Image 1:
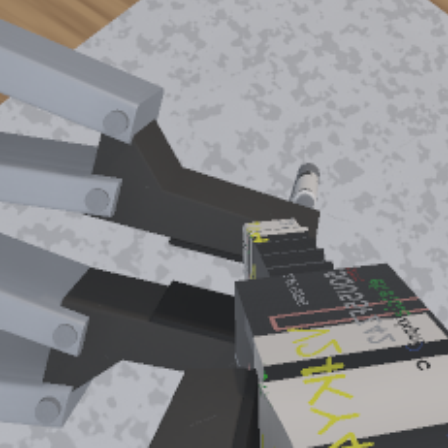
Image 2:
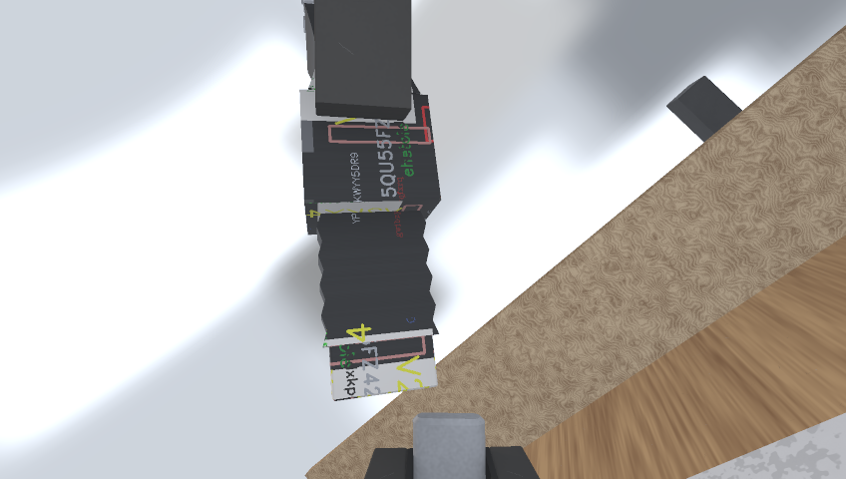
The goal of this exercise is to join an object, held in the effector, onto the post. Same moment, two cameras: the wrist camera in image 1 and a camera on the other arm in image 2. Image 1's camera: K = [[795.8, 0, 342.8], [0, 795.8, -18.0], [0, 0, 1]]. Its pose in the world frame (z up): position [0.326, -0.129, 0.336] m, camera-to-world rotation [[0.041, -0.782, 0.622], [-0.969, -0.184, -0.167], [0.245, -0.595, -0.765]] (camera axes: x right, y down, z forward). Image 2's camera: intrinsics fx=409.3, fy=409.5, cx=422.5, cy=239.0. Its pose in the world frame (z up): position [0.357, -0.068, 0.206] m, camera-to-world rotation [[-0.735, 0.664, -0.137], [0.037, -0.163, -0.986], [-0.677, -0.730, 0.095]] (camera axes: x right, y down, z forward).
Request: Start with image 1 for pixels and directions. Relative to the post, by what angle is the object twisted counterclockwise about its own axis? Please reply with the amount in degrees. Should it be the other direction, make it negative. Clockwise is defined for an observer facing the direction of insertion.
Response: 18
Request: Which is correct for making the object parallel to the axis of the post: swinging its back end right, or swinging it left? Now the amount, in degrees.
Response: 14 degrees left
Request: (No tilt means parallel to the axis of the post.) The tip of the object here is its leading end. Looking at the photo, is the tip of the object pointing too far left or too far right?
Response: It's pointing too far left.
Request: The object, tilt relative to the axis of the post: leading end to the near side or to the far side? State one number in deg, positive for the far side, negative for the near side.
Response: 5
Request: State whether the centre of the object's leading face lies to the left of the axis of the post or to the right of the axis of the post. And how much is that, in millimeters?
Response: 3.9 mm left
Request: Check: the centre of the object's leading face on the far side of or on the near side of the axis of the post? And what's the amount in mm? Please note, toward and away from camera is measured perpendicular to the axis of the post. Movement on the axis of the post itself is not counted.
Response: 12.7 mm to the near side
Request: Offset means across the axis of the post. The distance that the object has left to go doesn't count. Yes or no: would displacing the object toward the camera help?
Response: No
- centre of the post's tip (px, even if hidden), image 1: [283, 331]
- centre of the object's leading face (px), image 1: [270, 275]
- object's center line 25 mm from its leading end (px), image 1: [300, 337]
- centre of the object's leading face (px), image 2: [383, 391]
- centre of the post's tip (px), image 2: [448, 415]
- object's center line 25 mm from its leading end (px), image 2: [373, 262]
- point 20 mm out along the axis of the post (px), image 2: [446, 315]
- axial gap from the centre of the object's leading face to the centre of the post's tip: 6.7 mm
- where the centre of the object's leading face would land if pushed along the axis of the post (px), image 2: [384, 427]
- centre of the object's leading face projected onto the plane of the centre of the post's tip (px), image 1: [273, 260]
